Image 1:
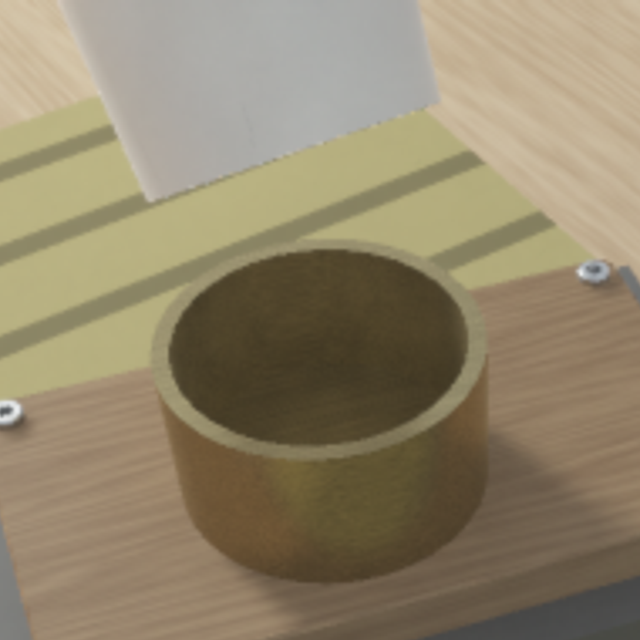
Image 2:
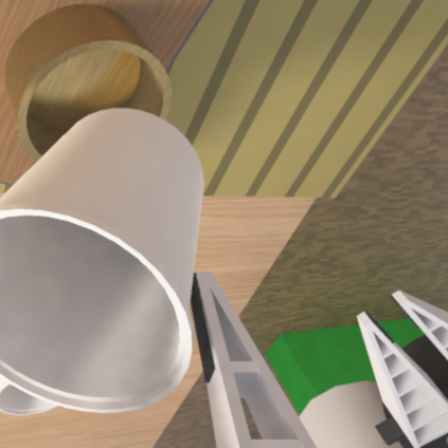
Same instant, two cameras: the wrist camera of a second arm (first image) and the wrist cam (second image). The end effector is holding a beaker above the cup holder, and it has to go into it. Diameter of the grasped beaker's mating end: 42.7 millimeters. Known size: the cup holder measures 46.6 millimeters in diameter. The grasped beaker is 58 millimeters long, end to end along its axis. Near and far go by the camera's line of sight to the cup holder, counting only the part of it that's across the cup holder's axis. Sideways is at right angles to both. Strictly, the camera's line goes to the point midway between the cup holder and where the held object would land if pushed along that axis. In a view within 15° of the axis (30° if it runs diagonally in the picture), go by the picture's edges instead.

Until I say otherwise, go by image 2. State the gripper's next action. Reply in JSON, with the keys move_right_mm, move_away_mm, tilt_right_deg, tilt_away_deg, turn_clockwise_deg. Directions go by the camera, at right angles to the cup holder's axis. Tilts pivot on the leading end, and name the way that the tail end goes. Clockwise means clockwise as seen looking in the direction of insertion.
{"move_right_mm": 0.1, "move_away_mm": -0.1, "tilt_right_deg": 26, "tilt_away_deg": 24, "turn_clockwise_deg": 0}
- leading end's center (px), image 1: (294, 152)
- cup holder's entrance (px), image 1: (319, 342)
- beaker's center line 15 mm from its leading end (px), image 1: (255, 35)
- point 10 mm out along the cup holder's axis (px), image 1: (312, 288)
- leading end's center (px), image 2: (127, 177)
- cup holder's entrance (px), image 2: (96, 114)
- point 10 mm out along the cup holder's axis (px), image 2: (105, 132)
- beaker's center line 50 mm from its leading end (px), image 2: (69, 295)
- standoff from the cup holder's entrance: 32.2 mm
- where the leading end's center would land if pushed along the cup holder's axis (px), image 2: (96, 115)
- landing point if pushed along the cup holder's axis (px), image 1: (318, 342)
